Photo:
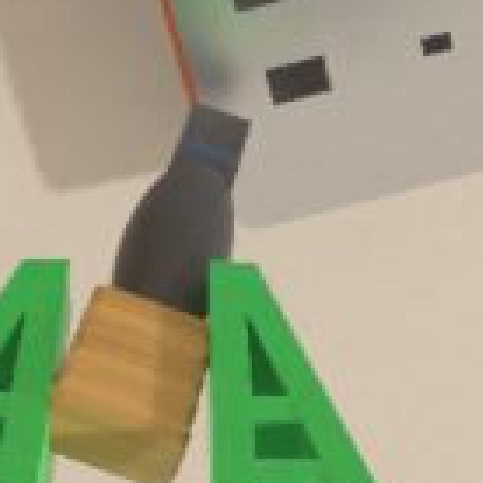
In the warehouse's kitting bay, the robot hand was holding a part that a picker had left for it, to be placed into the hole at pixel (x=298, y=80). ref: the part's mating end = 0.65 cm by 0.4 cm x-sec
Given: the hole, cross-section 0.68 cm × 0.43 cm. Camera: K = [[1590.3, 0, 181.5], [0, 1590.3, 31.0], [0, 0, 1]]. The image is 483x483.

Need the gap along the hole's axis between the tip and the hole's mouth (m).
0.0077
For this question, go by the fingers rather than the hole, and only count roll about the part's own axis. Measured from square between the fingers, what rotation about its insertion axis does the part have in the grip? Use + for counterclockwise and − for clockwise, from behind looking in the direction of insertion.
-16°
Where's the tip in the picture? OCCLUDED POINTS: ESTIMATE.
(217, 126)
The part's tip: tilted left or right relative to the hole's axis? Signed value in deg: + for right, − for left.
11
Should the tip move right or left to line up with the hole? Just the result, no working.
Right
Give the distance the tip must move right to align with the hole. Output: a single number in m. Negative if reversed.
0.0098
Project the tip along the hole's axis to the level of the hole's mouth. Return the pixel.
(214, 104)
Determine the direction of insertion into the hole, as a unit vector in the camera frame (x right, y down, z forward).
[-0.03, -0.26, 0.96]
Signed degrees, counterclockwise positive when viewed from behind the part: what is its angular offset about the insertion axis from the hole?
-33
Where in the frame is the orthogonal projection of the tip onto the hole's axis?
(306, 101)
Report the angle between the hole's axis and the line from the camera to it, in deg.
18
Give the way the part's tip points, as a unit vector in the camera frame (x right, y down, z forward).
[0.15, -0.31, 0.94]
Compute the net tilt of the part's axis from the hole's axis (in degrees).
11
